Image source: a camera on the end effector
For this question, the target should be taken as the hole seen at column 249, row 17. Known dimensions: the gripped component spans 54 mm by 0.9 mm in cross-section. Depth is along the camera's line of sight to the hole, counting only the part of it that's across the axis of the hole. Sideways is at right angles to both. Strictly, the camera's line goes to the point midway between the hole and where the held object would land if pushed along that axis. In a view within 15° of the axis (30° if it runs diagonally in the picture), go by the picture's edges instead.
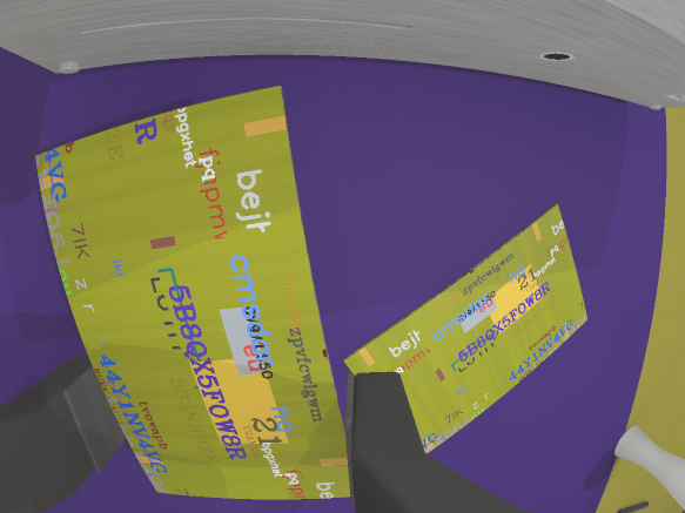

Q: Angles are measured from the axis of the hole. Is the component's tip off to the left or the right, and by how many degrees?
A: The left, 7°

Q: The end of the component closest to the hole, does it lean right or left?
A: It leans left.

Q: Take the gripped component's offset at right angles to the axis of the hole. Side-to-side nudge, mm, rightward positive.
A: 18.7 mm

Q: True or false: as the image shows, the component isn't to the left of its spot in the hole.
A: False

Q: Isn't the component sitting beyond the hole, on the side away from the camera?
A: Yes
